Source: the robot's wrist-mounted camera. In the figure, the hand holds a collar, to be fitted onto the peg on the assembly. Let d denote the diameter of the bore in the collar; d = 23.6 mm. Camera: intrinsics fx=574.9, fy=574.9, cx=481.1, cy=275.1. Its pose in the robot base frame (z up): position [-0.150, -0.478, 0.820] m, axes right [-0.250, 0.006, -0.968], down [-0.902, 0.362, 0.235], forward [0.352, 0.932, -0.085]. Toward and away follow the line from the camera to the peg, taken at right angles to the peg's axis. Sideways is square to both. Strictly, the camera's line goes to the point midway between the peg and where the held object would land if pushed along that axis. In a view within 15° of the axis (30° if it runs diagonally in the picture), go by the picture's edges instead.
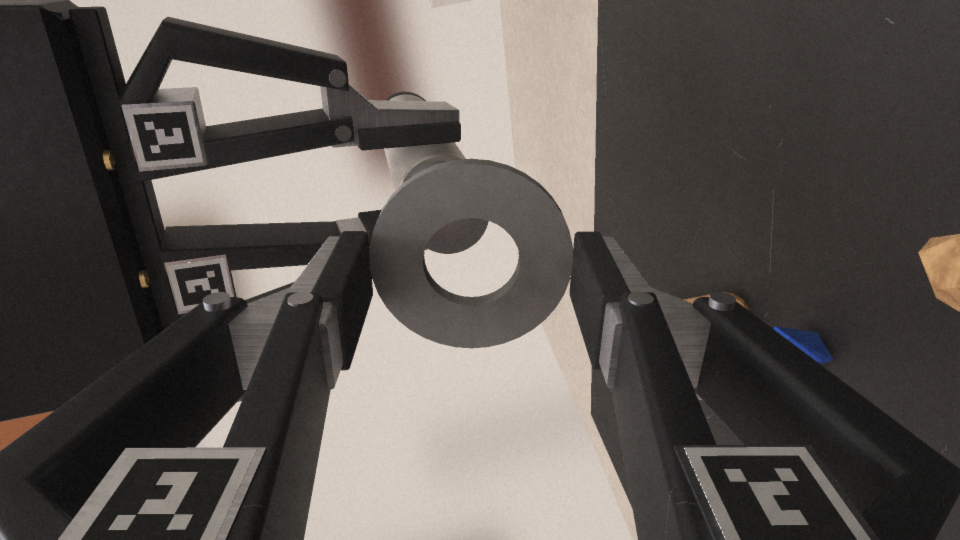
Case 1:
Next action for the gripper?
Swing the collar's tail end 11 degrees right and 5 degrees away from the camera, pivoting on its leading end. Shift the collar 0.8 mm left and 3.3 mm towards the camera. Then guide it straight on.
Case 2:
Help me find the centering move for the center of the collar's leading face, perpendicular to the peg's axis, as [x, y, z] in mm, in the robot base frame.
[1.9, -2.3, 1.5]
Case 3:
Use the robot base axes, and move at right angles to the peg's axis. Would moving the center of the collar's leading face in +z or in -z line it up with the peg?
+z
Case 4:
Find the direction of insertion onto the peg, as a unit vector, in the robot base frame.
[0.77, 0.64, 0.03]
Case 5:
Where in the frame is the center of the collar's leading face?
(471, 255)
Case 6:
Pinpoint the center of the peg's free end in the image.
(450, 217)
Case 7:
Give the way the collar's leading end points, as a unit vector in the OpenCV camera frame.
[-0.02, -0.46, 0.89]
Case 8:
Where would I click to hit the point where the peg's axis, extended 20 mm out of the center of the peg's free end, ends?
(464, 247)
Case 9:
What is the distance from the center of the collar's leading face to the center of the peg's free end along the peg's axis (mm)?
19.5
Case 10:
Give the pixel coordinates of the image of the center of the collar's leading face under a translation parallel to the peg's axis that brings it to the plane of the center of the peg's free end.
(457, 226)
